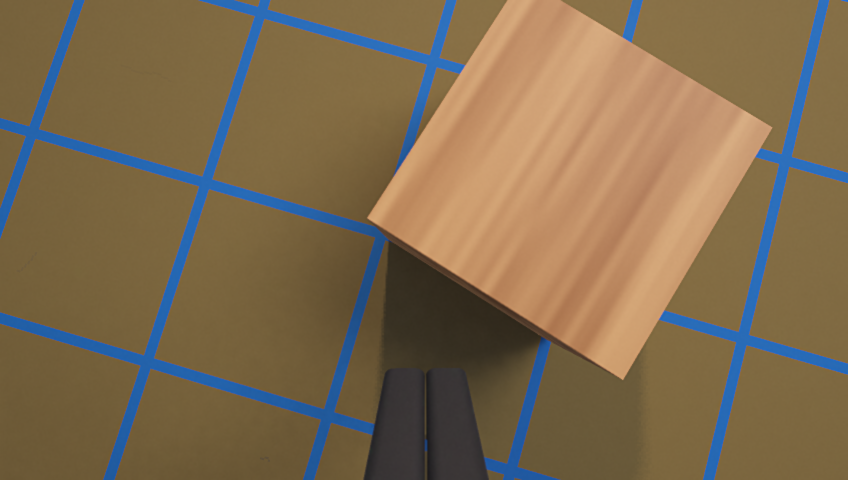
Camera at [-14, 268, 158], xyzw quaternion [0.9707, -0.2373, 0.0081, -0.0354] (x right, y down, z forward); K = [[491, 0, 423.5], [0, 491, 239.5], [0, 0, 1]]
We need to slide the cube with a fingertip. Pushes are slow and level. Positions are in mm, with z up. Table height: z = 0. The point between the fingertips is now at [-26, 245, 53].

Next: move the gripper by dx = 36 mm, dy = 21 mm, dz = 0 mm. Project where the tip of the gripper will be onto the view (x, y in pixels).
[527, 232]

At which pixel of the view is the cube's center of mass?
[537, 196]

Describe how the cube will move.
It slides along with almost no turn.
